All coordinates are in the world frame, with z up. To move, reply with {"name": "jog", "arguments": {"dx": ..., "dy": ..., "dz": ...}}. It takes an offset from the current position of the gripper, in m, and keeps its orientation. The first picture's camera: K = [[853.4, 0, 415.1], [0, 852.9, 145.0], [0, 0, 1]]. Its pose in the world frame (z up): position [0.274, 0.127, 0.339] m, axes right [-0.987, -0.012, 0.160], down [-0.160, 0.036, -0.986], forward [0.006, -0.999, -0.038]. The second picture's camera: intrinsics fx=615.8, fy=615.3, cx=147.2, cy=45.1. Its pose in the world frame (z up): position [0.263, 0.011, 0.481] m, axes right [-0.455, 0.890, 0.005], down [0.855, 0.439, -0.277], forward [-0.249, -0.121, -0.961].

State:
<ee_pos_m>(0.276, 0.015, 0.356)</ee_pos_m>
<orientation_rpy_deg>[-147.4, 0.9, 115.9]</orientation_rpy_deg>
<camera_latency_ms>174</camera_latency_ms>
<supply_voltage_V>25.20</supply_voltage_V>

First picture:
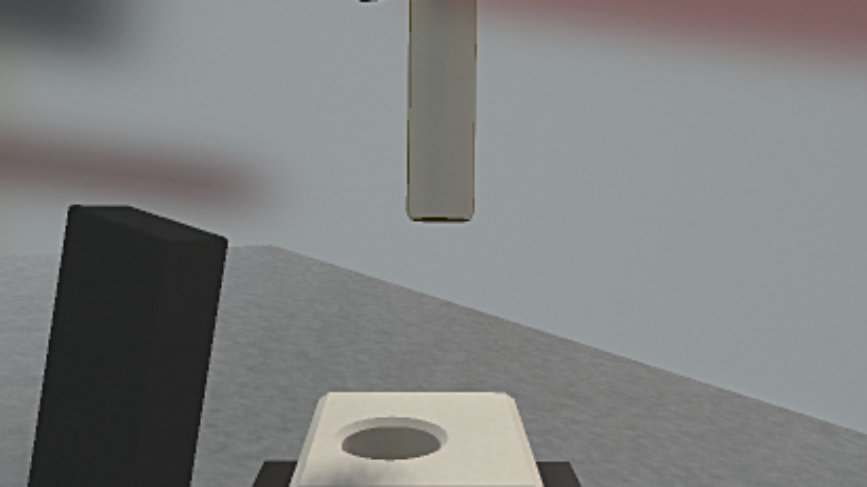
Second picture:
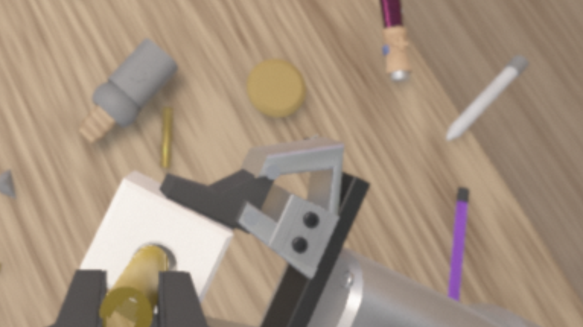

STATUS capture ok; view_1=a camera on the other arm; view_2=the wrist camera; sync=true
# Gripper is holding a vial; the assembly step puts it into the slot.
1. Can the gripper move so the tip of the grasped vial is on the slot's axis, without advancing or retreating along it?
{"name": "jog", "arguments": {"dx": 0.006, "dy": 0.003, "dz": -0.001}}
